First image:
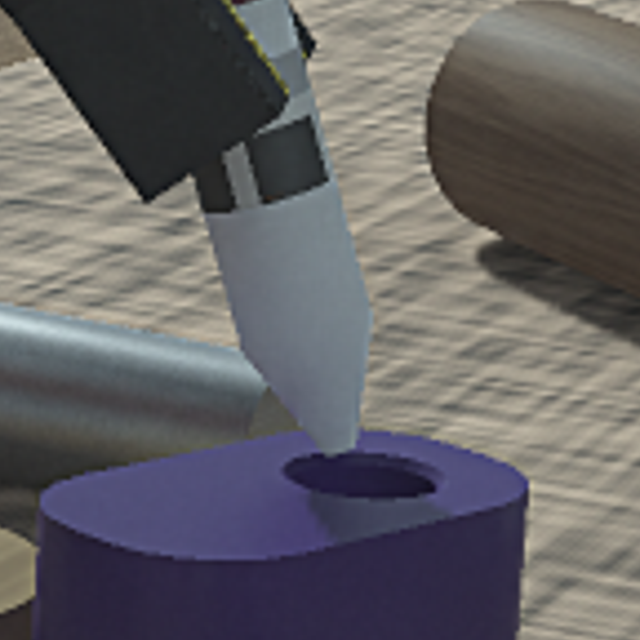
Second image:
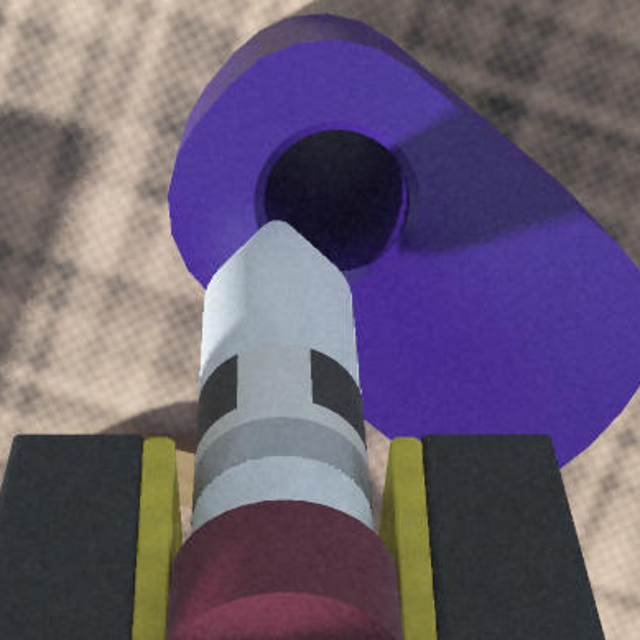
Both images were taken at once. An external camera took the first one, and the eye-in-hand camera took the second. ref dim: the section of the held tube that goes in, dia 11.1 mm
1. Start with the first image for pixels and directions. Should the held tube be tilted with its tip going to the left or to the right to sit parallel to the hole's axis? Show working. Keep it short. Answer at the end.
Tip at [339, 449]
20 mm back along its center line: [275, 217]
If it were straight, that would be at [354, 211]
The difference has a component of 78.4 px to the left
At about 12.34 px/mm, that's 78.4 / 12.34 = 6.4 mm
Its back end leans asin(6.4 / 20) = 19° that way, so its tip points to the right
Final answer: Left
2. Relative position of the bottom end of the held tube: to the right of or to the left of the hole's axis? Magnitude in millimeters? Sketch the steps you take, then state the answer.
Tip at [339, 449], hole at [364, 474]
Gap along the axis ≈ 0.6 mm
Pushed straight in, it lands at [338, 456]
Its miss has a component of 27.1 px to the left
Scale that way ≈ 12.3 px/mm
Offset = 27.1 / 12.3 = 2.2 mm
Final answer: Left, 2.2 mm
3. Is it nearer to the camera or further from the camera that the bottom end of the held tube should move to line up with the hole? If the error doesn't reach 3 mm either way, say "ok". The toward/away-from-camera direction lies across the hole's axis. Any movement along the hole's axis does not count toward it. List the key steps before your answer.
The first image: tip at [339, 449], hole at [364, 474]
The second image: tip at [277, 235], hole at [337, 203]
Let g be the gap along the axis, d the offset away from the first image's camera, and s the offset to the right in the first image
s ≈ -2.2 mm
In the first image it looks 2.0 mm out along the axis: 0.96 g + 0.28 d = 2.0
In the second image it looks -5.3 mm across the axis (right is positive): -0.99 d + 0.16 s = -5.3
Solving: g = 0.6 mm, d = 5.0 mm
Final answer: Nearer
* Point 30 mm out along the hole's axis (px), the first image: [388, 110]
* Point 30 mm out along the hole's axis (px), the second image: [360, 311]
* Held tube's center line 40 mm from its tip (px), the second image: [283, 606]
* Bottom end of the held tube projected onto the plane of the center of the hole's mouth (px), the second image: [277, 233]
